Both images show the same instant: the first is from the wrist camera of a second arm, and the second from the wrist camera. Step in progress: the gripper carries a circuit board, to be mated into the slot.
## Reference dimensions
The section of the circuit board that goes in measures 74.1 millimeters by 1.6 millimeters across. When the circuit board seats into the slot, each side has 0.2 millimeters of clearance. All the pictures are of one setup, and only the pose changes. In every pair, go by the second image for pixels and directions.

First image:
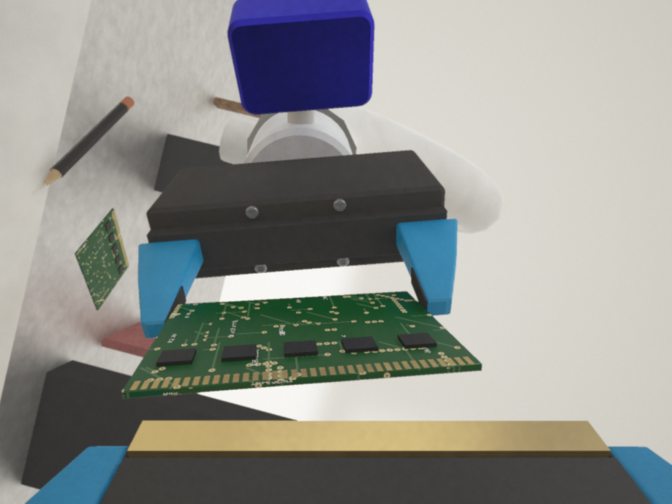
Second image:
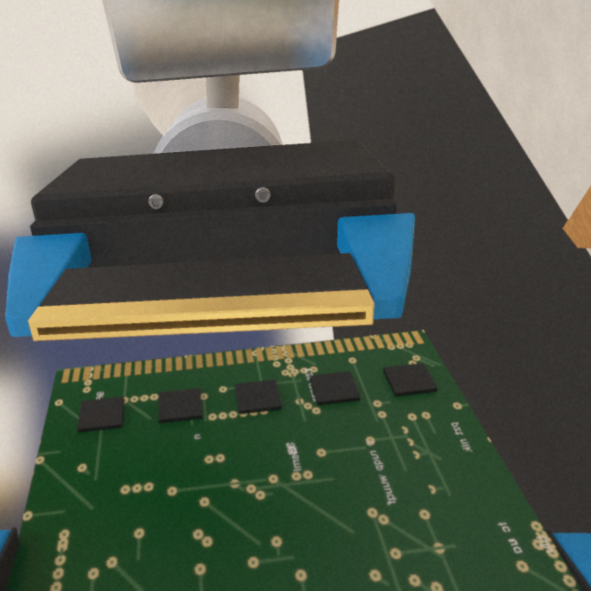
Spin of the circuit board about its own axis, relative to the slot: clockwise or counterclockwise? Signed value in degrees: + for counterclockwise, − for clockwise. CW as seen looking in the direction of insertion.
-1
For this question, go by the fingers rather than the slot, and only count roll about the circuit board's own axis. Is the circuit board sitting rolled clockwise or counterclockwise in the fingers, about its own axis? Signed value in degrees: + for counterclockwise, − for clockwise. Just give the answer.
3
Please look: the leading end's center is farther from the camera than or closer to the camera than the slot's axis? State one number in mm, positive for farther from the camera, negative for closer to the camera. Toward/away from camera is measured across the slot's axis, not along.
-2.0
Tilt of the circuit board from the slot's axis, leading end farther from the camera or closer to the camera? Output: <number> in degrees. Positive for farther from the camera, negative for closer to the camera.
-9
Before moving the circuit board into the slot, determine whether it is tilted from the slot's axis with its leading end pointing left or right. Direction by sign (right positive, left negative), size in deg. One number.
-8
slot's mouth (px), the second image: (198, 323)
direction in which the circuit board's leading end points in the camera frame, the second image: [-0.10, -0.59, 0.80]

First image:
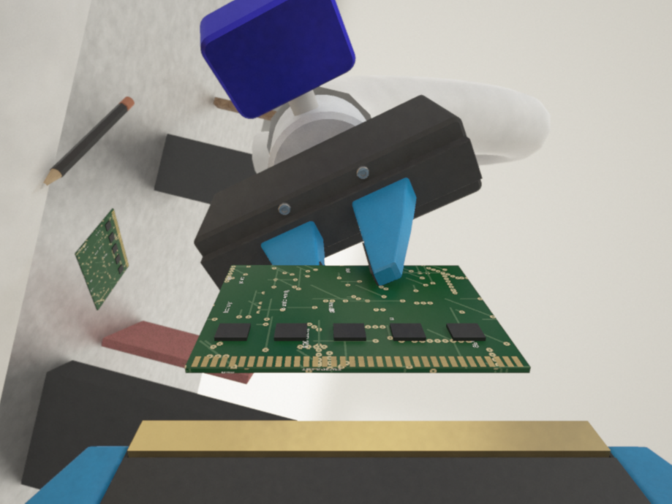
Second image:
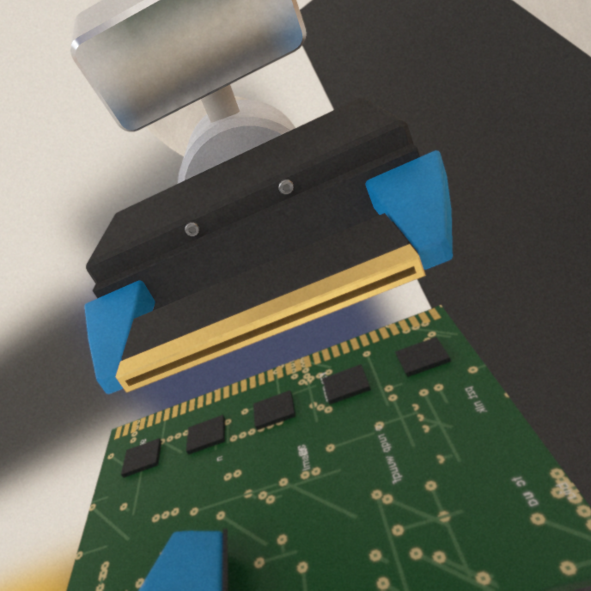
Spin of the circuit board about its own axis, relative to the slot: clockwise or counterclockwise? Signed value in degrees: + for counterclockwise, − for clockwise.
0
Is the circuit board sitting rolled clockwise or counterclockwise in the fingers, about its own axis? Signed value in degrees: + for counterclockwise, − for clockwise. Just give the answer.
26
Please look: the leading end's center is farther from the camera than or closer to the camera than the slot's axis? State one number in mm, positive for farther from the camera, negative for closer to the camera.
0.0
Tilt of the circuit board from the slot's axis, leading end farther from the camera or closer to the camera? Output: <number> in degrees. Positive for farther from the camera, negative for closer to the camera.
0
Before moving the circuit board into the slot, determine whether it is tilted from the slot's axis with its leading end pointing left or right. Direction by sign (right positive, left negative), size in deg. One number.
0
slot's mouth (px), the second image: (262, 329)
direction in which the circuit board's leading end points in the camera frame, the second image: [0.00, -0.45, 0.89]

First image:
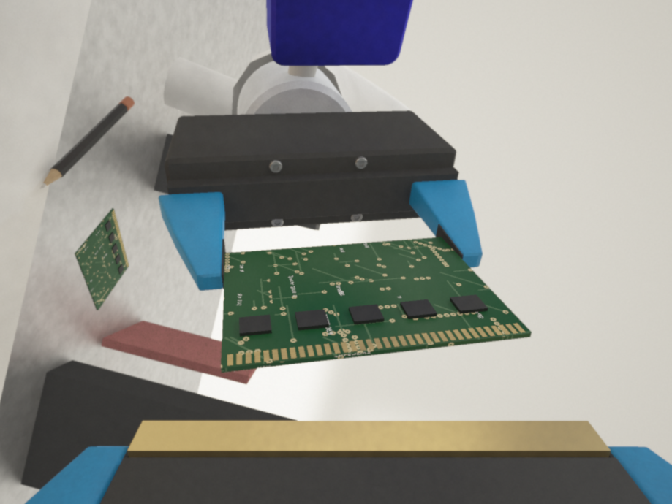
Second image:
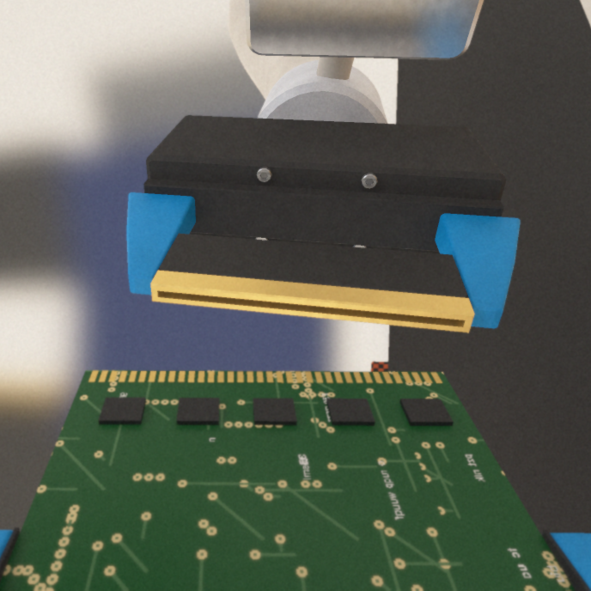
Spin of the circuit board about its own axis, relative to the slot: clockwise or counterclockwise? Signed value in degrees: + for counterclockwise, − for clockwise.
0
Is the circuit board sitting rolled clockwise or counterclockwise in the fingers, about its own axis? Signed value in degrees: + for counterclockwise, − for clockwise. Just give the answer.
0
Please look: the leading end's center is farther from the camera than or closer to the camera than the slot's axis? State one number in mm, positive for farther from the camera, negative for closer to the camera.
0.7
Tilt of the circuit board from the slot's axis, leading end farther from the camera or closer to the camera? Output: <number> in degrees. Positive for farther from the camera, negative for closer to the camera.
6
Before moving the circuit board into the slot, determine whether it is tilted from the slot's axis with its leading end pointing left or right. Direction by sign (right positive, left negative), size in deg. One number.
-10
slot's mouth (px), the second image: (304, 308)
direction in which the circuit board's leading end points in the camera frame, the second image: [0.00, -0.45, 0.89]

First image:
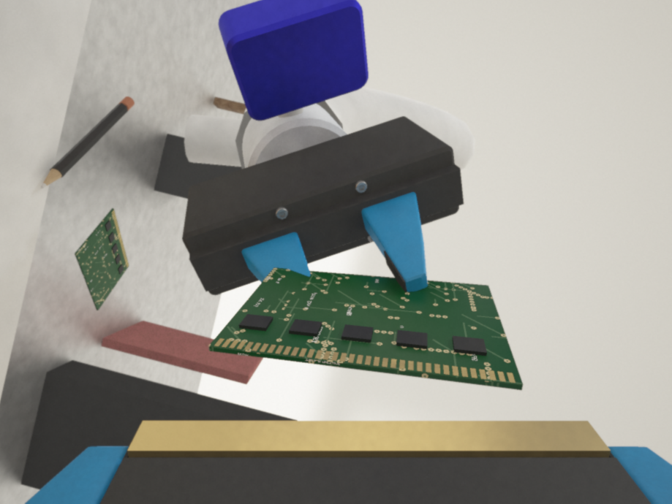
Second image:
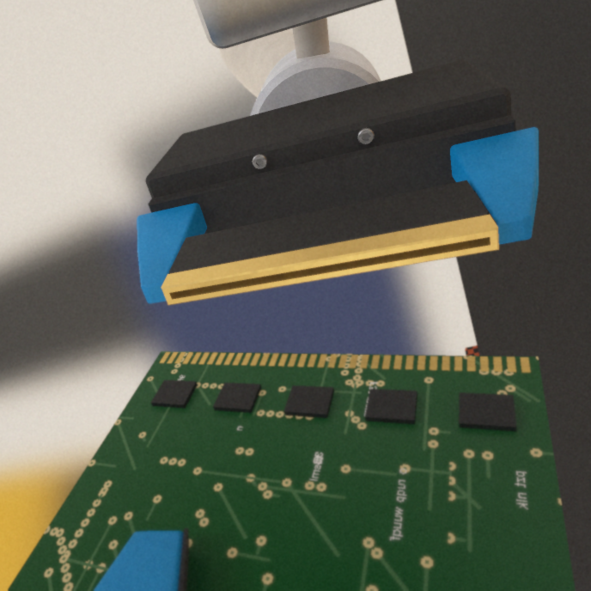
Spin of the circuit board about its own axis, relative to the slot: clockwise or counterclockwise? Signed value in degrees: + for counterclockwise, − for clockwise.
0
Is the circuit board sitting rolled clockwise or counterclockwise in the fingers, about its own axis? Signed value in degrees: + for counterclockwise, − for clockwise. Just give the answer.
18
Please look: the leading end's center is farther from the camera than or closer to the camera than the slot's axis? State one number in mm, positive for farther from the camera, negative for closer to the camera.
5.0
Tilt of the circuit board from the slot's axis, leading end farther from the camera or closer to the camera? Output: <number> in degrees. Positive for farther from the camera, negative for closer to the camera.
-5
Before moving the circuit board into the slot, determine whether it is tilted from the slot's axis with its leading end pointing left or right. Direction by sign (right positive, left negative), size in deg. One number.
11
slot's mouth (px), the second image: (316, 270)
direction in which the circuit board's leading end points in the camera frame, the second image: [0.34, -0.57, 0.75]

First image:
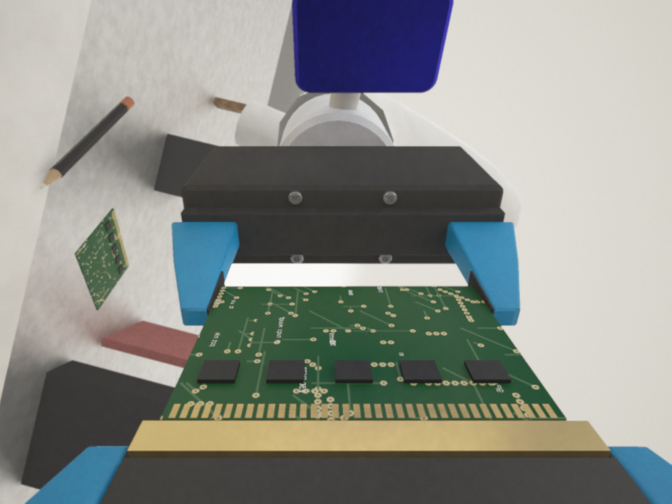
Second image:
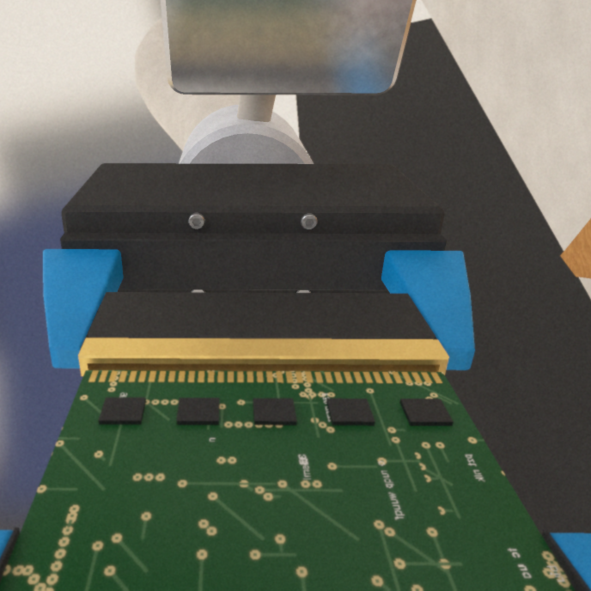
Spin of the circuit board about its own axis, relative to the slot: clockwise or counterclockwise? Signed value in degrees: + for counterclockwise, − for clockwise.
0
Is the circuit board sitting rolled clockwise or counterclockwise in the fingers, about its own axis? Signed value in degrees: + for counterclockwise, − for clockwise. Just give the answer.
0
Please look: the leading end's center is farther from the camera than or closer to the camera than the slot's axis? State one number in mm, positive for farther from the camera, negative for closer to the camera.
0.0
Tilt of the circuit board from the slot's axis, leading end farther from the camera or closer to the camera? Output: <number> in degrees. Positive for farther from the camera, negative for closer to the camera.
0
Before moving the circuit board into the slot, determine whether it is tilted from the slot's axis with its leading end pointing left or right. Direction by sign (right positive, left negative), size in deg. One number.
0
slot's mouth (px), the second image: (263, 367)
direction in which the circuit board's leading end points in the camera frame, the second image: [0.00, -0.45, 0.89]
